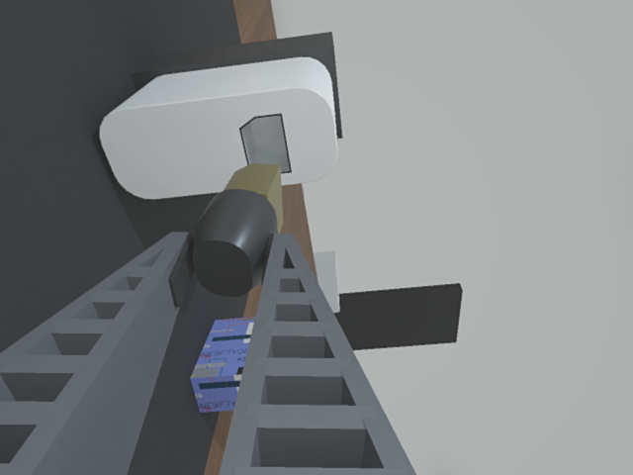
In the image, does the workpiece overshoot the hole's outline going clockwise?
Yes.

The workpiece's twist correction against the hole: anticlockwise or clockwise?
The twist correction is anticlockwise.

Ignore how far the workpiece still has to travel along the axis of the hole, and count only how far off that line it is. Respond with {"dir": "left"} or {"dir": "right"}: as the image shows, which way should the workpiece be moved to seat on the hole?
{"dir": "left"}

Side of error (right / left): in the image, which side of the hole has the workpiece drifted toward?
Right

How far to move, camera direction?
3.8 mm toward the camera.

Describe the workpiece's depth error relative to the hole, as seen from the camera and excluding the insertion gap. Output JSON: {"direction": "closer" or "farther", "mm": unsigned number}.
{"direction": "farther", "mm": 3.8}

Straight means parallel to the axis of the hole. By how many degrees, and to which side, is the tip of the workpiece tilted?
6.2° to the right

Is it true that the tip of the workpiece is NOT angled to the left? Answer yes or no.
yes

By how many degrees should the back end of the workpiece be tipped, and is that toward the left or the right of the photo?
6.2°, toward the right.

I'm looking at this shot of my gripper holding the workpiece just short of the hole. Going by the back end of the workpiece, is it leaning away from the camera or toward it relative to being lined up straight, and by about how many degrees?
Away from the camera, 4.0°

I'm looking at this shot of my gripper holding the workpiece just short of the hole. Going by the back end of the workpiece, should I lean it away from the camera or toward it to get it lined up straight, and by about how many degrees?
Toward the camera, 4.0°
